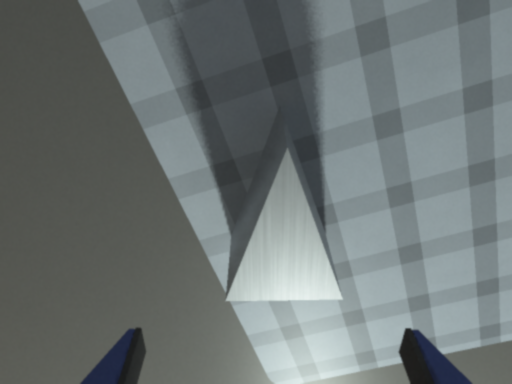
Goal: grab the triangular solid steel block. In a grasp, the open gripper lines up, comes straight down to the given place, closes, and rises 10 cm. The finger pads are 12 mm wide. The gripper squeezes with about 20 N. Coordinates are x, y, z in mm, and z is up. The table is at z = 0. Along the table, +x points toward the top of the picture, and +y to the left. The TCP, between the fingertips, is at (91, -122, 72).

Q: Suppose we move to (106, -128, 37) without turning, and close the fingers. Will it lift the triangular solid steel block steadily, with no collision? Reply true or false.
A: true
